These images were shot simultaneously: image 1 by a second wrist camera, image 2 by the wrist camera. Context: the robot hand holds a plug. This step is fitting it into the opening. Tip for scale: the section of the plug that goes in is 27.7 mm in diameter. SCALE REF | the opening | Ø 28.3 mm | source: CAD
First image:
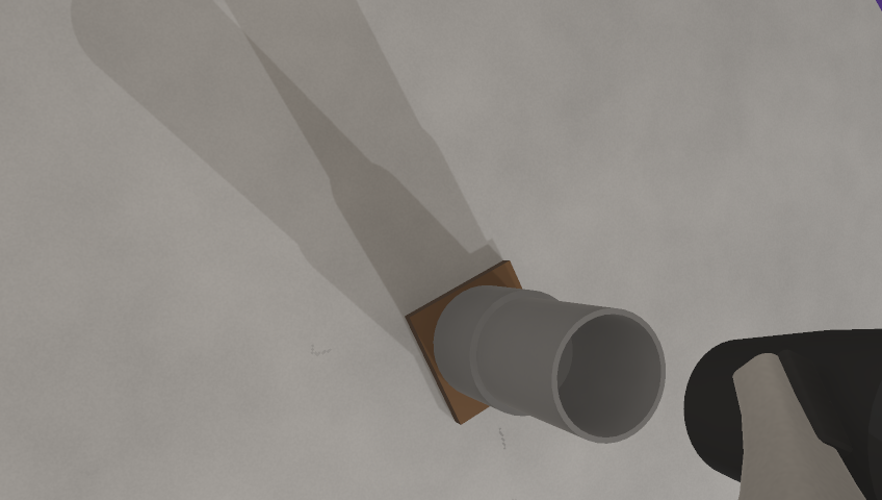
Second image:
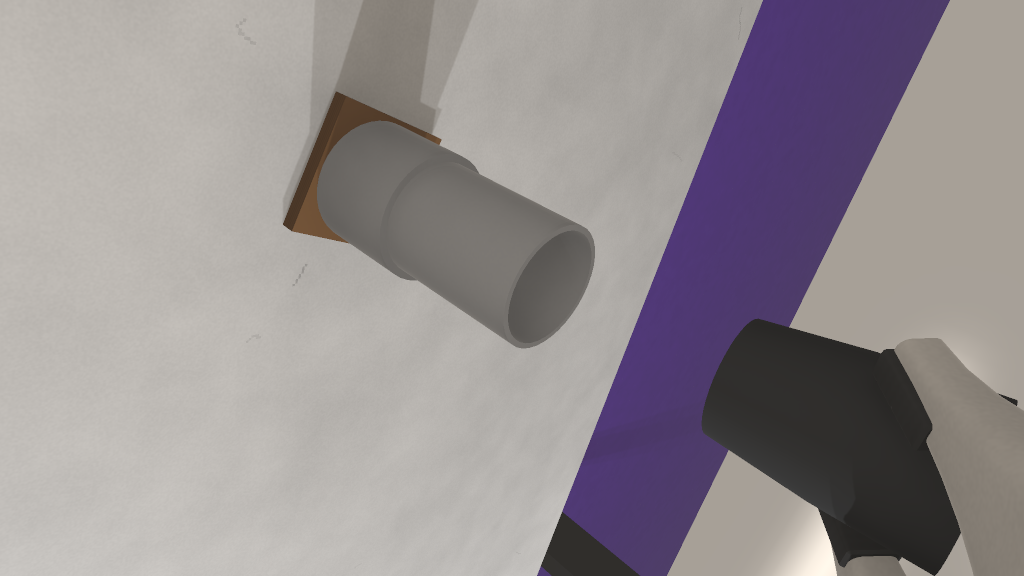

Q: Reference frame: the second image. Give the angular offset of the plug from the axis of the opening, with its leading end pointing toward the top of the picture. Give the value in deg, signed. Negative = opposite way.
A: -5

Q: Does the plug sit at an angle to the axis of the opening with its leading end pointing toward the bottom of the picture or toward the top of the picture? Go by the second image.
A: down

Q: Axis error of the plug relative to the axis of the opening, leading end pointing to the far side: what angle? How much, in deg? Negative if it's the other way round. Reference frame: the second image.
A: +2

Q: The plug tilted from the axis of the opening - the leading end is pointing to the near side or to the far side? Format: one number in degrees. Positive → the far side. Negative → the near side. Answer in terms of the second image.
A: +2

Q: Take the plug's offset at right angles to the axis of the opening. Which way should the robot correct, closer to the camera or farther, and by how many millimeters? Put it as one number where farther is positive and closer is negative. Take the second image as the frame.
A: +3.2 mm

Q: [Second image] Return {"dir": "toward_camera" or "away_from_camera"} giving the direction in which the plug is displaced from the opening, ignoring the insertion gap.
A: {"dir": "toward_camera"}
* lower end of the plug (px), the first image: (741, 407)
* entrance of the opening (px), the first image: (610, 375)
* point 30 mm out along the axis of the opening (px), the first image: (700, 400)
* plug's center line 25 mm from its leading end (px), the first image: (862, 428)
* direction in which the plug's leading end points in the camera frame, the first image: [-0.32, 0.07, 0.94]
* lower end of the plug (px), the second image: (733, 377)
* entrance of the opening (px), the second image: (551, 288)
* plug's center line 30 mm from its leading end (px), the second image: (909, 458)
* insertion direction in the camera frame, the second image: [-0.72, -0.44, 0.54]
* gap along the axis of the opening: 44.7 mm
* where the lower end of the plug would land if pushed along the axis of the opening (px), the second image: (552, 273)
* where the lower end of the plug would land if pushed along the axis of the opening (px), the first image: (596, 369)

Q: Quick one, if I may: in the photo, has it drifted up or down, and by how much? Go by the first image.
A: Up, 0.6 mm

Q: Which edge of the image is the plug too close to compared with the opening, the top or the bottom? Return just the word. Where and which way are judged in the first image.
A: top

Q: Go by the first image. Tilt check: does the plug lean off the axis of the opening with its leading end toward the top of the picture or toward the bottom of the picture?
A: down

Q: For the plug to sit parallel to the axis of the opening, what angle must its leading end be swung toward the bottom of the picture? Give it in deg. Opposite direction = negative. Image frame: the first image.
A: -4
